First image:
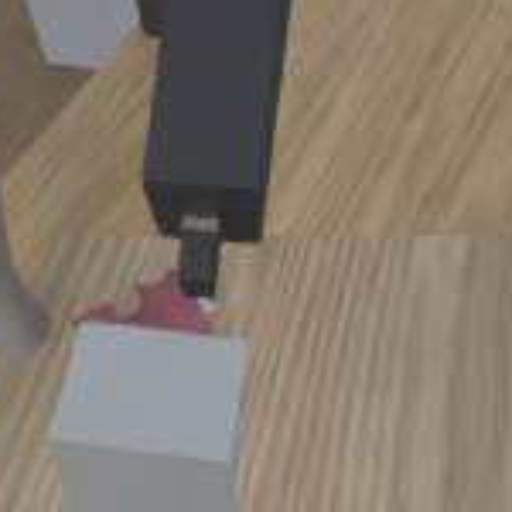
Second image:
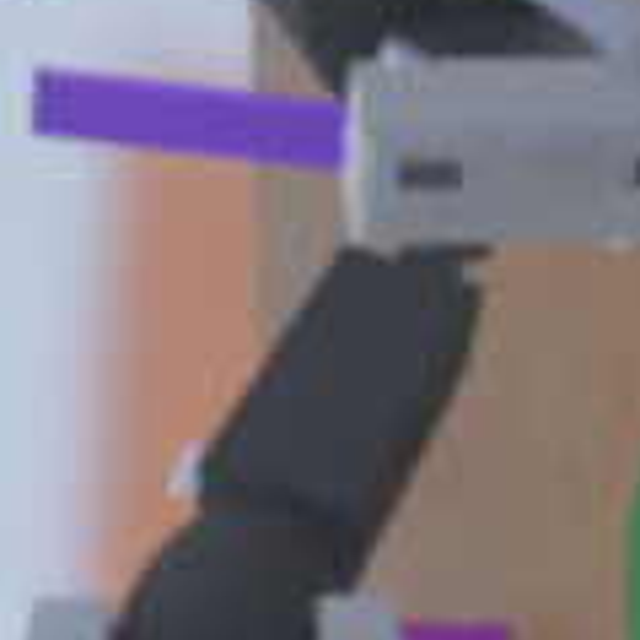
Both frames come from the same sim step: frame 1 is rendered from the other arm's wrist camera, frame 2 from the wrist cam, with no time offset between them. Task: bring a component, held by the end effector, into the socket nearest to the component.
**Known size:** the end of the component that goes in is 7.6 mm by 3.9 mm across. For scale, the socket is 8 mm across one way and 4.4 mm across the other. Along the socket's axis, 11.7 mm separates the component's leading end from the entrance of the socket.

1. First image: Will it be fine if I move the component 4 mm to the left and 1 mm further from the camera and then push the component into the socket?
Not yet. Tilt the component's tail end 5° to the right and 25° further from the camera, pivoting on its leading end. Then make that move, and push it straight in.

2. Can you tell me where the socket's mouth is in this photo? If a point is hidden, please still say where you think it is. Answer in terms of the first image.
(144, 368)

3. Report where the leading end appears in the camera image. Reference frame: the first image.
(195, 289)

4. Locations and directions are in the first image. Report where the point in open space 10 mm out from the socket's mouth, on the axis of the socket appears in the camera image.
(159, 301)

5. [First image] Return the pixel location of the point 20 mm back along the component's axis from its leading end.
(217, 125)

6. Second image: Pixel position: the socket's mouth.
(431, 175)

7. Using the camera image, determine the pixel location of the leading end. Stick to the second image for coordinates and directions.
(431, 263)

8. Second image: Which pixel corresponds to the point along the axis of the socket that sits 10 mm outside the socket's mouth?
(440, 226)

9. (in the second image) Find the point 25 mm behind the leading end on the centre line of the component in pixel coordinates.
(353, 396)

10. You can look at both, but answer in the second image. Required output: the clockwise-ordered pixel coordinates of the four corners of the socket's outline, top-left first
(400, 160), (466, 159), (461, 189), (396, 190)

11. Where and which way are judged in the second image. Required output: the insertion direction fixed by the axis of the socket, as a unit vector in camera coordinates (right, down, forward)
[-0.01, -0.76, 0.65]

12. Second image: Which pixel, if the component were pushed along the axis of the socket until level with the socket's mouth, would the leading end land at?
(421, 203)

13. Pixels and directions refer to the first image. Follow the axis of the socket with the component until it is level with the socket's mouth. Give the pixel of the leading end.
(180, 369)
